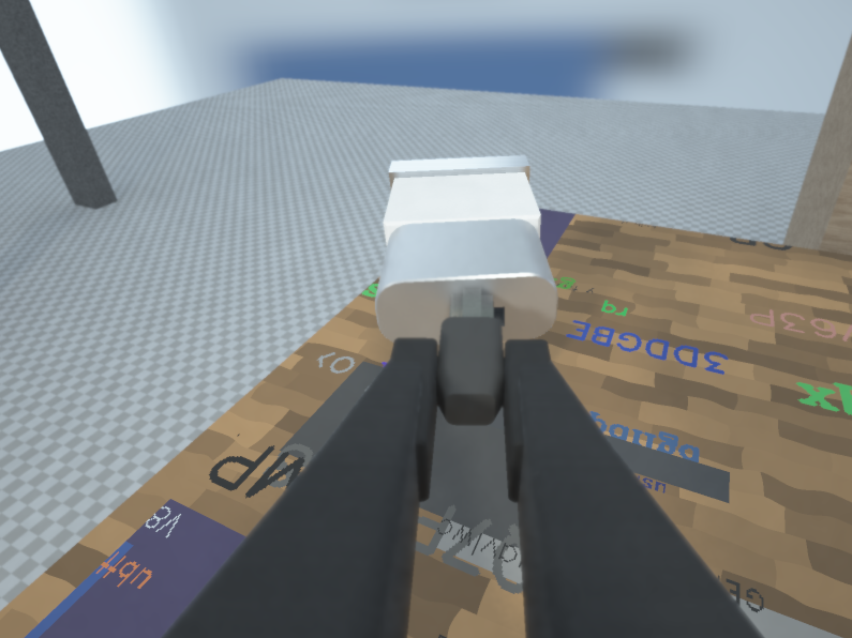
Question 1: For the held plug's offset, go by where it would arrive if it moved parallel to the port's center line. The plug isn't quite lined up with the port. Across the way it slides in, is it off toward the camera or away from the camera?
toward
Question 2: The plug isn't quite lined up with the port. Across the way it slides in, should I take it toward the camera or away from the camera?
away
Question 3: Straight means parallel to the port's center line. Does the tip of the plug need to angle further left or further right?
Further left
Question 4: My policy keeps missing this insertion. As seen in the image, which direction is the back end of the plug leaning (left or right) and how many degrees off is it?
Left, 2.8 degrees
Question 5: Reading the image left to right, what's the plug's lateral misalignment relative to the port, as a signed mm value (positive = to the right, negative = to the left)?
-3.2 mm
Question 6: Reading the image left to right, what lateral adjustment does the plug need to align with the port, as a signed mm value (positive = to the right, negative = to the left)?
+3.2 mm
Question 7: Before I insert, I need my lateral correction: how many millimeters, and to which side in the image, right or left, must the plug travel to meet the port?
3.2 mm, right
